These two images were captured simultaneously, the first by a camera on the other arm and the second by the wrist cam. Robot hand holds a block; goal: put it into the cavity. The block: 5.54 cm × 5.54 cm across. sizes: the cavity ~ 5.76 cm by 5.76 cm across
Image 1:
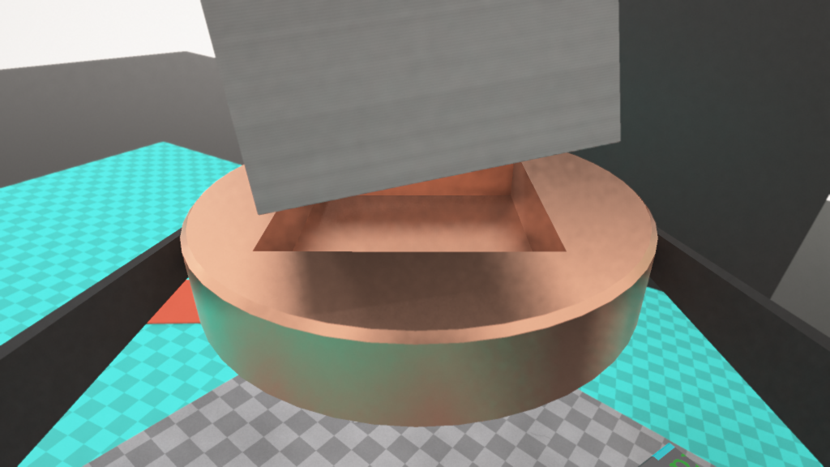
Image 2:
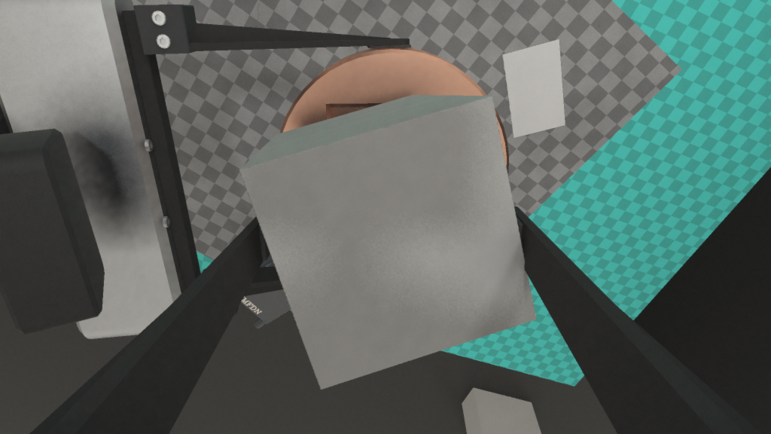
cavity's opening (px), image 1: (411, 189)
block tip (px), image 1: (410, 150)
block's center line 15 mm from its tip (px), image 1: (398, 71)
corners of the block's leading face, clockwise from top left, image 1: (275, 155), (491, 115), (620, 142), (258, 215)
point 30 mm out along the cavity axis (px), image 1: (410, 54)
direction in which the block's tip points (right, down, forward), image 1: [0.15, 0.93, 0.33]
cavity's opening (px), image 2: (395, 170)
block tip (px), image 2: (364, 180)
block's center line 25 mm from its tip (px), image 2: (371, 193)
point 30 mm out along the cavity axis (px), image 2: (396, 194)
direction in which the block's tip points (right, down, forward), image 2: [-0.14, -0.26, 0.96]
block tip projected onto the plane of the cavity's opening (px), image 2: (366, 170)
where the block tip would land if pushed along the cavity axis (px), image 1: (411, 213)
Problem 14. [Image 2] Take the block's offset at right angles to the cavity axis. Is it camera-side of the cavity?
No.
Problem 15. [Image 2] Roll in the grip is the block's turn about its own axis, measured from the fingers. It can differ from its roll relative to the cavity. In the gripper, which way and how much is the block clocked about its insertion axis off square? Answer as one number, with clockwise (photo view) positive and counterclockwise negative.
-15°
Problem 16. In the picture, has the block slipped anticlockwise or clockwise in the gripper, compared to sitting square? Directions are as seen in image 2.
anticlockwise
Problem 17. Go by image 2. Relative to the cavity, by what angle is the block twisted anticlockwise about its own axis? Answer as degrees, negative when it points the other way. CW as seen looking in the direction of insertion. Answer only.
+14
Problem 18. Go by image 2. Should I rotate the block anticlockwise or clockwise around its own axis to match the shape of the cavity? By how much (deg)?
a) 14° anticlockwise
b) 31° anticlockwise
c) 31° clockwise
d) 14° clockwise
d
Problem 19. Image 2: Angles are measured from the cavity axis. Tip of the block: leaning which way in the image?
Left
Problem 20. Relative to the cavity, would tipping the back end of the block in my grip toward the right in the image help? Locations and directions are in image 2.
No
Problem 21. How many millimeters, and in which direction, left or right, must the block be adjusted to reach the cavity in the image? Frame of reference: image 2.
12.9 mm, right
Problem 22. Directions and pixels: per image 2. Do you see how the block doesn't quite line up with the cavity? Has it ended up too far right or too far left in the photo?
It's ended up too far left.
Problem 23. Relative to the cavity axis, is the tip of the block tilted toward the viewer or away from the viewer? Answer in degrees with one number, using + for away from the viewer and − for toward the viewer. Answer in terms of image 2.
+9
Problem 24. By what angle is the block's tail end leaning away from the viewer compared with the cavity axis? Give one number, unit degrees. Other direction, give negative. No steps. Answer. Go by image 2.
-9
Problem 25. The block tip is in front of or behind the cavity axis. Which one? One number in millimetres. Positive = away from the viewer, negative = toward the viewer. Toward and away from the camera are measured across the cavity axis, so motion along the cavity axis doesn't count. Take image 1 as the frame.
-12.9
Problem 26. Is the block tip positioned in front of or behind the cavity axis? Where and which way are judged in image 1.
in front
